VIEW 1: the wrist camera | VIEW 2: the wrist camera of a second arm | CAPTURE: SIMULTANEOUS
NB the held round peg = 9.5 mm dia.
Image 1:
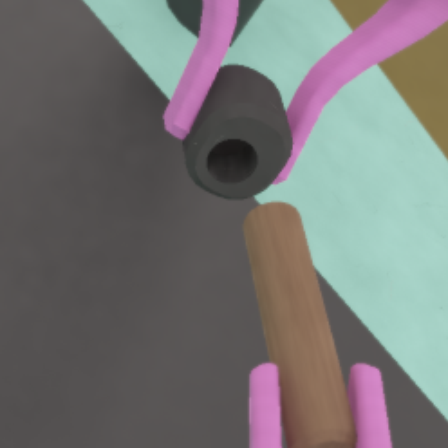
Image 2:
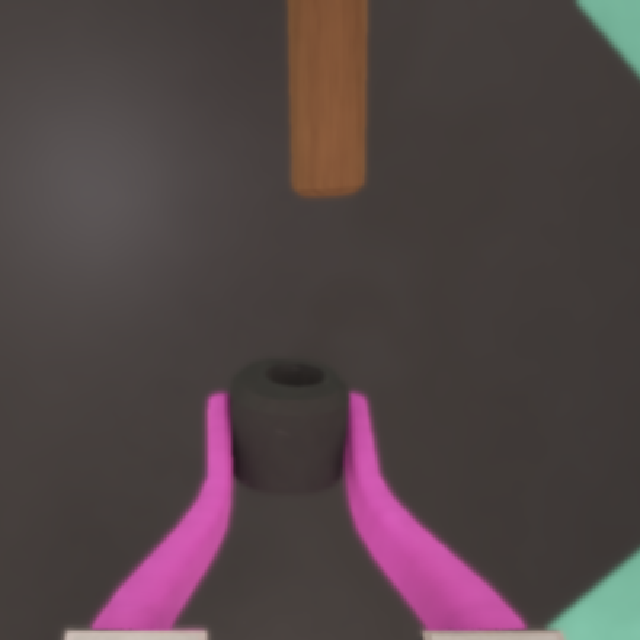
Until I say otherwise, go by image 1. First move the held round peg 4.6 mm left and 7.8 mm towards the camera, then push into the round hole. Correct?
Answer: Not yet. That move goes the wrong way. Tilt the held round peg's tail end 5° towards the camera, pivoting on its leading end. Shift the held round peg 4.6 mm left and 7.8 mm away from the camera. Then slide it straight in.
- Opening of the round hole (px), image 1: (232, 161)
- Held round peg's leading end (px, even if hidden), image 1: (271, 219)
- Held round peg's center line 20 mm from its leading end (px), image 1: (292, 311)
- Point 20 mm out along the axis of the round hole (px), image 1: (244, 226)
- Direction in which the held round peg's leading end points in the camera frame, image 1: [-0.13, -0.81, 0.57]
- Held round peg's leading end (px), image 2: (328, 193)
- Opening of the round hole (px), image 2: (295, 374)
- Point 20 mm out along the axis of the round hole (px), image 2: (302, 252)
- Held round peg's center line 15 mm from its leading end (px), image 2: (327, 67)
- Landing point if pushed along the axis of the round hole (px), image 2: (313, 396)
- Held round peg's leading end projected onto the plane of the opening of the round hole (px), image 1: (248, 120)
